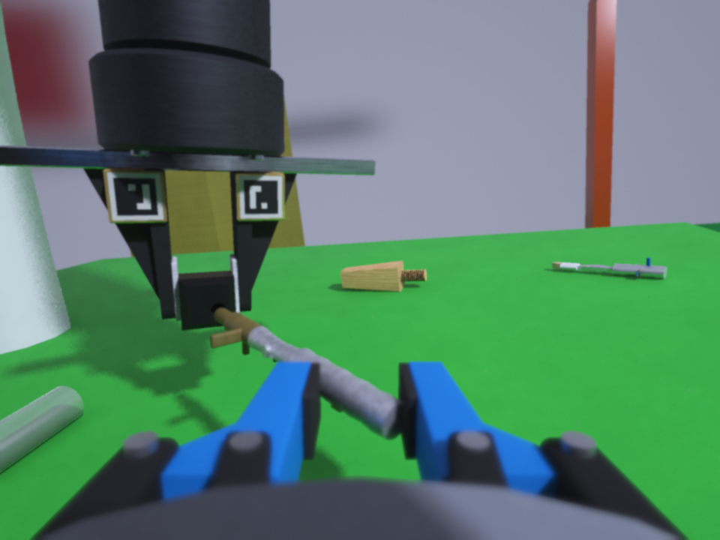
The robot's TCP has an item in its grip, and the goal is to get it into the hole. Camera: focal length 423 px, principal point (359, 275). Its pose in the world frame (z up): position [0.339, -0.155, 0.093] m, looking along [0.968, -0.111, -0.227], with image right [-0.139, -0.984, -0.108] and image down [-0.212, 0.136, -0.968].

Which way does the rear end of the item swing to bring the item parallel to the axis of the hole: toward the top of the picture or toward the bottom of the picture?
Up
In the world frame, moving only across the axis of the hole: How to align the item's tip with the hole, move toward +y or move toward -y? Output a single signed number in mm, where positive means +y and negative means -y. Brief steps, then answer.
Move to the right ≈ 0.0 mm, along [0.25, -0.96, -0.12]
Move toward the bottom of the picture ≈ 1.1 mm, along [-0.04, 0.12, -0.99]
y: 0.0 × -0.96 + 1.1 × 0.12 = 0.1 mm
Answer: +0.1
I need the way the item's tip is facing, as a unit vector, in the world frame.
[0.82, 0.56, 0.11]
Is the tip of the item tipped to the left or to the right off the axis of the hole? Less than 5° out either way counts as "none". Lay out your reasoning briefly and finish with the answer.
Tip at (220, 314)
50 mm back along its center line: (306, 367)
If it were straight, that would be at (238, 366)
The difference has a component of 70.8 px to the right
At about 4.16 px/mm, that's 70.8 / 4.16 = 17.0 mm
Its rear end leans asin(17.0 / 50) = 20° that way, so its tip points to the left
Answer: Left
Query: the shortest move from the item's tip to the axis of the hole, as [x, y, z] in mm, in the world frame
[0.0, 0.1, -1.1]
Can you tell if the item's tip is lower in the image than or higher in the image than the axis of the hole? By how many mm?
Higher, 1.1 mm
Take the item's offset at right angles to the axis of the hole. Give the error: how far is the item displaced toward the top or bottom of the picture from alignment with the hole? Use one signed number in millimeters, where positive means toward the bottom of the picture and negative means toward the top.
-1.1 mm
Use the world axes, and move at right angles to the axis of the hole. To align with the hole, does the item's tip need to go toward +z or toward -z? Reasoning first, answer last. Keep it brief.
Move to the right ≈ 0.0 mm, along [0.25, -0.96, -0.12]
Move toward the bottom of the picture ≈ 1.1 mm, along [-0.04, 0.12, -0.99]
z: 0.0 × -0.12 + 1.1 × -0.99 = -1.1 mm
Answer: -z
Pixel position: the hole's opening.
(218, 310)
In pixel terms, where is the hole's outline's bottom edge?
(219, 317)
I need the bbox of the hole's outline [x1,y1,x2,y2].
[210, 303, 226, 317]
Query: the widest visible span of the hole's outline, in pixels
16 px
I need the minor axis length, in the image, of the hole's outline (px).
14 px
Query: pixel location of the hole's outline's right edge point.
(226, 309)
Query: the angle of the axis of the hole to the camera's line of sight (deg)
14°
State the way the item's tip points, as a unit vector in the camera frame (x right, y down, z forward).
[-0.67, -0.20, 0.71]
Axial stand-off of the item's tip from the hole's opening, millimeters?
Hard to tell when looking along the axis: roughly 0 to 16 mm. A side view would help.
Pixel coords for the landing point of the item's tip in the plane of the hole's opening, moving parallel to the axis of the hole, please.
(218, 307)
